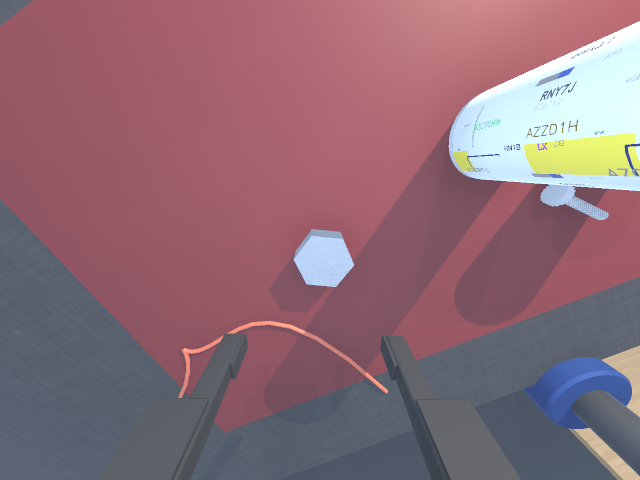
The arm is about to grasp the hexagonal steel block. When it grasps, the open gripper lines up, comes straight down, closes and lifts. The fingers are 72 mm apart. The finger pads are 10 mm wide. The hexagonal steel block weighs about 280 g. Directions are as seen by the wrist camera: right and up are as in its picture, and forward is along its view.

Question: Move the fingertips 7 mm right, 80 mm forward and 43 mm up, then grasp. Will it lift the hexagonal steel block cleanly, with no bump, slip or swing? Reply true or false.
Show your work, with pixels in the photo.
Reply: Open fingertips: (284, 252) and (363, 253)
Their height above the table: 7 mm
Way in: clear.
The fingers overlap it by 14 mm from their tips.
Width at the pads: 50 mm
Once gripped, the pads press on it about 10° from head-on.
Weight: about 280 g
Center of mass: (323, 257), 3 mm horizontally from the middle of where it's gripped
The pads can hold that.
Answer: true
